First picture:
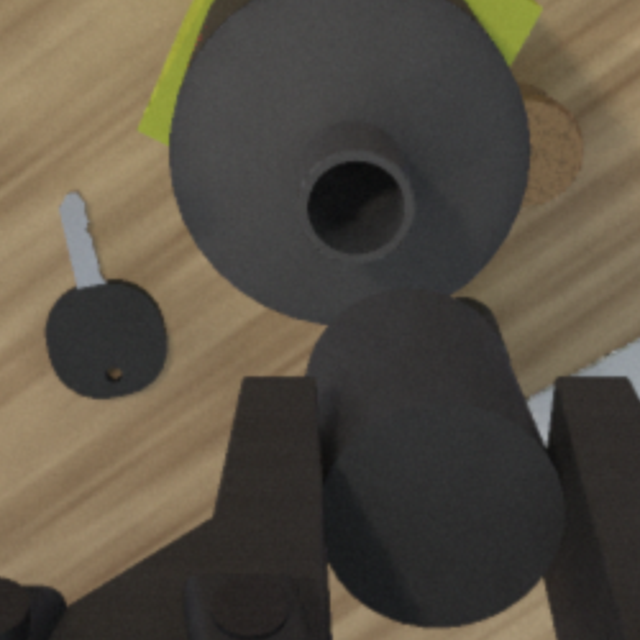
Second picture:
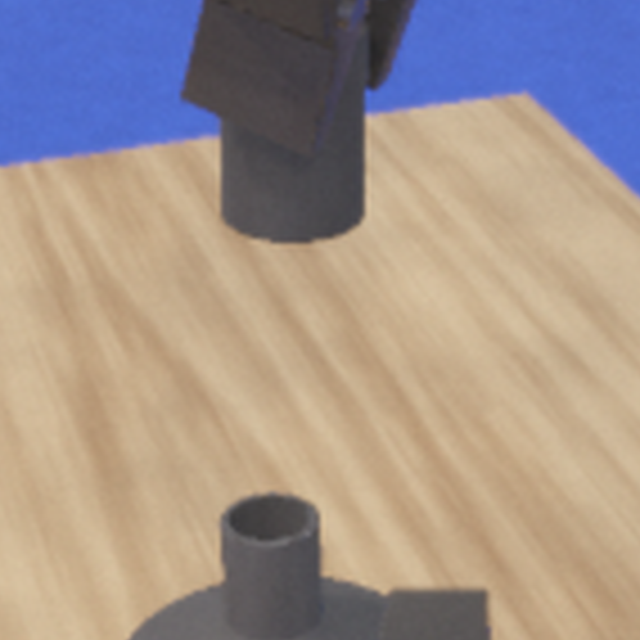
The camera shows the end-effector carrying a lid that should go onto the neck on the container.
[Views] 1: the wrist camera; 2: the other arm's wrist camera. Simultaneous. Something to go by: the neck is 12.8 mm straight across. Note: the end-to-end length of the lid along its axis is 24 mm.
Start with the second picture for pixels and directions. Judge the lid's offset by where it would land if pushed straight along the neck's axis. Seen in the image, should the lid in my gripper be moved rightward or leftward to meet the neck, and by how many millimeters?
Leftward, 4.6 mm

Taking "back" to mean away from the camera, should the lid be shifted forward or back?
forward

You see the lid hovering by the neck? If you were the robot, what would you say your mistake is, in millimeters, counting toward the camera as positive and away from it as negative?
-1.2 mm

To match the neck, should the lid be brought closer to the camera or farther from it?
Closer
